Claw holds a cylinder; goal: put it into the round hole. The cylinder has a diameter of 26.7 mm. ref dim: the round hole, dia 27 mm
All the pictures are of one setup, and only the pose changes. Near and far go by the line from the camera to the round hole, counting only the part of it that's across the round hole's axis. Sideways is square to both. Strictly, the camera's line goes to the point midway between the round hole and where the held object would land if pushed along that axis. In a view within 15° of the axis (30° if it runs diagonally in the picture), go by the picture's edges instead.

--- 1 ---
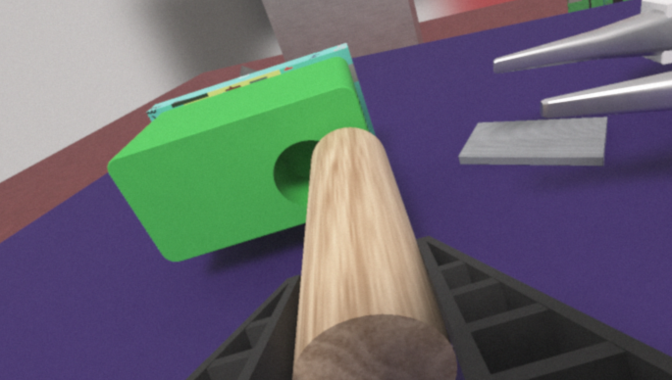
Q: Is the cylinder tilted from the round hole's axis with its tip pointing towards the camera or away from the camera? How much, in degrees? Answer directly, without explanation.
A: Away, 2°
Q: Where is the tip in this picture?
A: x=349, y=163
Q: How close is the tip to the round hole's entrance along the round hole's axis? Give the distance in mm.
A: 1.8 mm

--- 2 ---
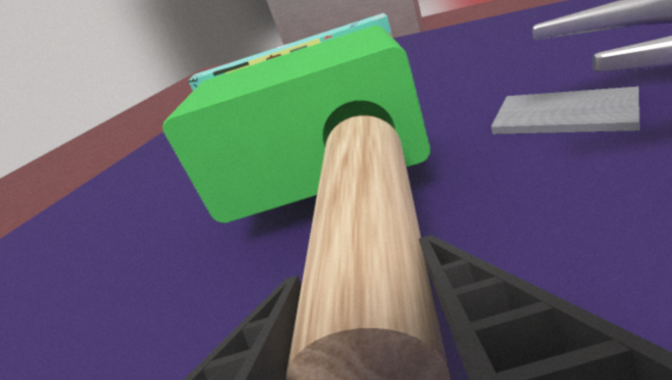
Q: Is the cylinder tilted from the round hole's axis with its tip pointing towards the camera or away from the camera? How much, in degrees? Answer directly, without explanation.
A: 0°
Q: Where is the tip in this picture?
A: x=363, y=151
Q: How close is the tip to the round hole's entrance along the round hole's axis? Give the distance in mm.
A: 9.6 mm

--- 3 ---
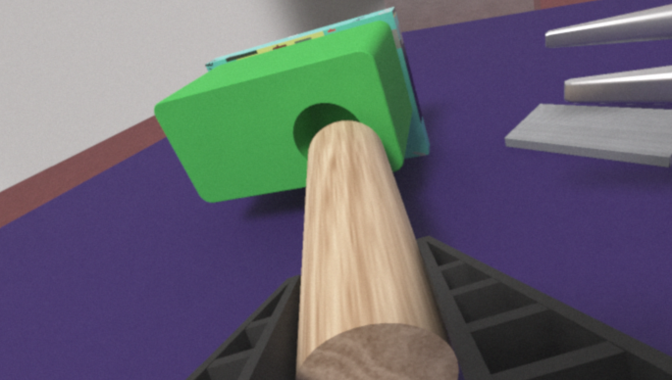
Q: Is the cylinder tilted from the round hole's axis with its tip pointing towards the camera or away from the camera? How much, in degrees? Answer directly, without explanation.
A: Away, 10°
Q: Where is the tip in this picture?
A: x=346, y=156
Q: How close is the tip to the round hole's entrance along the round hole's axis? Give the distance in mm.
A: 6.4 mm

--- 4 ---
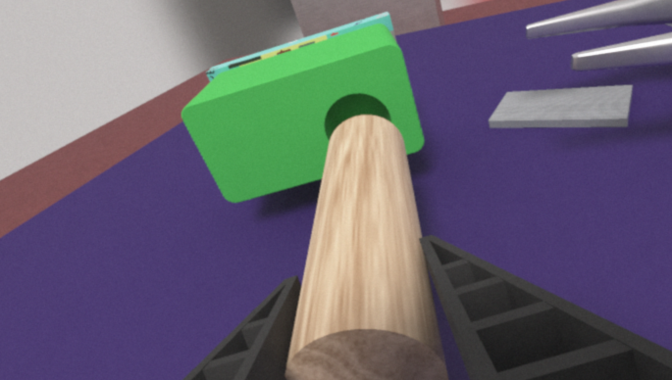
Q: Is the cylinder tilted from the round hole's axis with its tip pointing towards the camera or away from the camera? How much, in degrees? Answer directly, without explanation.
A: Towards, 1°
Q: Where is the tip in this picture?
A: x=366, y=150
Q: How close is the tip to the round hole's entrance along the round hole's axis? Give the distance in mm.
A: 23.6 mm

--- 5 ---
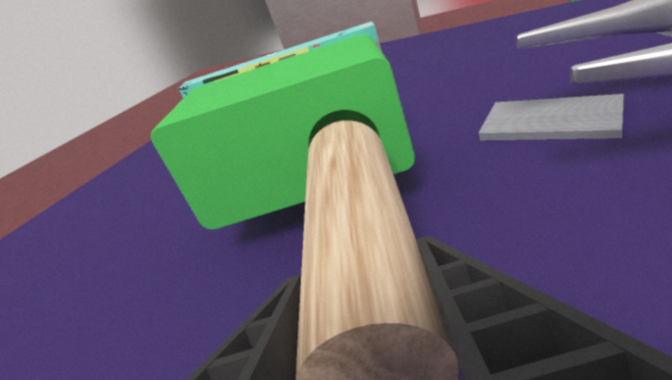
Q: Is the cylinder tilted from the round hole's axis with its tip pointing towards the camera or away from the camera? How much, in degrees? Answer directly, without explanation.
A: 0°
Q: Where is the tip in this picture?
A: x=346, y=156
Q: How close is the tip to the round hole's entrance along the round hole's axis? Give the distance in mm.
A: 10.8 mm

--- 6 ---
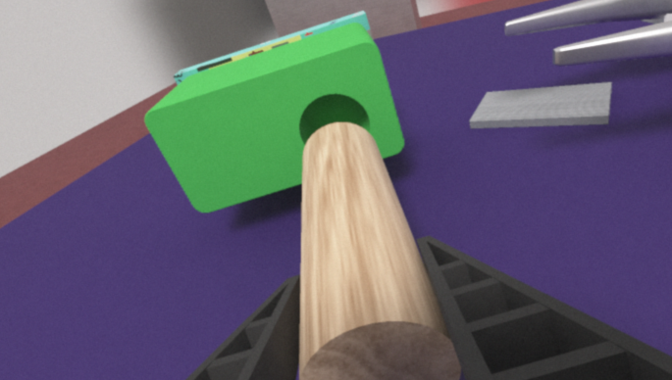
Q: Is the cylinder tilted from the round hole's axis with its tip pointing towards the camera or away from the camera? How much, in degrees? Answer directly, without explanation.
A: 0°
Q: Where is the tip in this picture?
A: x=341, y=157
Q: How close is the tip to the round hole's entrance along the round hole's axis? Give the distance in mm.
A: 16.6 mm

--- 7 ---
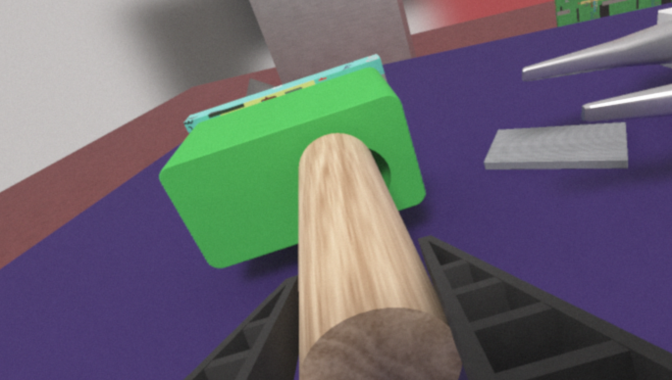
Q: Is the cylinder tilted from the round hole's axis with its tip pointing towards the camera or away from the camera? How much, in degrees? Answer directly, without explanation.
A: Away, 2°
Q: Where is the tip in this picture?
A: x=336, y=169
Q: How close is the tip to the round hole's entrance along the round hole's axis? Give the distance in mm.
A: 4.2 mm

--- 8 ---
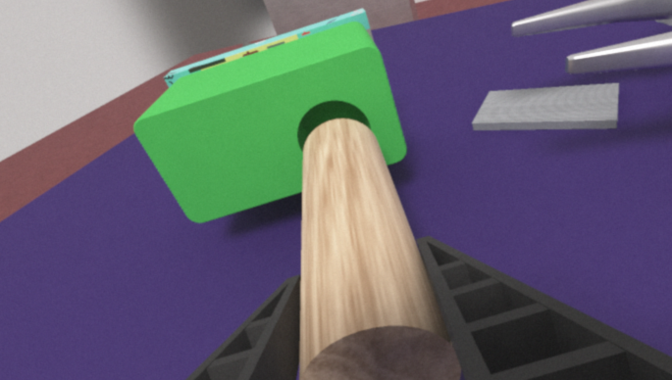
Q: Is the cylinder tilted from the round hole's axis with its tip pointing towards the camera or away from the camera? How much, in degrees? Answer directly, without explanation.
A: Away, 1°
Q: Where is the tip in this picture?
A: x=341, y=154
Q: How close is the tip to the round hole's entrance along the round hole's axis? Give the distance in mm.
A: 9.1 mm
